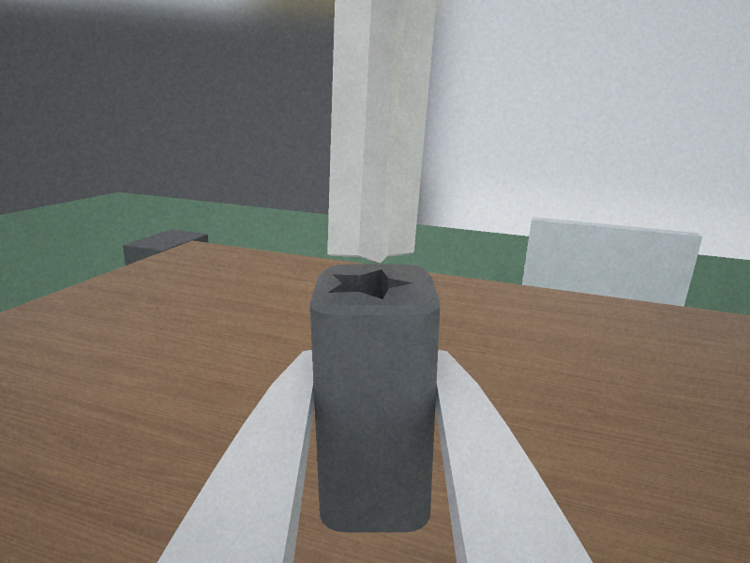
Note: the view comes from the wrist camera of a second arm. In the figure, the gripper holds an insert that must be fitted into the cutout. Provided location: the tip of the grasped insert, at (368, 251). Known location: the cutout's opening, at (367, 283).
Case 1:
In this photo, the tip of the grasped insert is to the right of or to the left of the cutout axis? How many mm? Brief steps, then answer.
Tip at (368, 251), cutout at (367, 283)
Gap along the axis ≈ 8.9 mm
Pushed straight in, it lands at (368, 280)
Its miss has a component of 0.4 px right
Scale that way ≈ 3.38 px/mm
Offset = 0.4 / 3.38 = 0.1 mm
Answer: Right, 0.1 mm
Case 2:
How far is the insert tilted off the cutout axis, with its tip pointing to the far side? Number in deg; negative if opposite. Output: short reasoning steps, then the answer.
If it were straight, the insert would be seen about 74° from end-on
It's seen about 74° from end-on
Its tail end leans 74 - 74 = 0°
Answer: 0
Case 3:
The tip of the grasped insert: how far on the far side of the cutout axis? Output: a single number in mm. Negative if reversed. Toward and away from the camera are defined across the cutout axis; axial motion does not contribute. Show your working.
Tip at (368, 251), cutout at (367, 283)
Gap along the axis ≈ 8.9 mm
Pushed straight in, it lands at (368, 280)
Its miss has a component of 2.8 px to the far side
Scale that way ≈ 1.12 px/mm
Offset = 2.8 / 1.12 = 2.5 mm
Answer: 2.5
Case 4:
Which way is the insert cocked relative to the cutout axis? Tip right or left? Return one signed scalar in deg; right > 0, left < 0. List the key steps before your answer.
Tip at (368, 251)
50 mm back along its center line: (378, 65)
If it were straight, that would be at (367, 65)
The difference has a component of 11.6 px right
At about 3.86 px/mm, that's 11.6 / 3.86 = 3.0 mm
Its tail end leans asin(3.0 / 50) = 3° that way, so its tip points left
Answer: -3
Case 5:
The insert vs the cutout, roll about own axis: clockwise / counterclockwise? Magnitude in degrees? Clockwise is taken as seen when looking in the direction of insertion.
Clockwise, 3 degrees
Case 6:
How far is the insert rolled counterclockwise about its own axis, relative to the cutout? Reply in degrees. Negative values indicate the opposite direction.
-3
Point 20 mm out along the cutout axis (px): (367, 215)
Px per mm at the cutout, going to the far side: 1.1
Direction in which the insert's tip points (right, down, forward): [-0.06, 0.94, 0.33]
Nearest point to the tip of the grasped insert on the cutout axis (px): (367, 253)
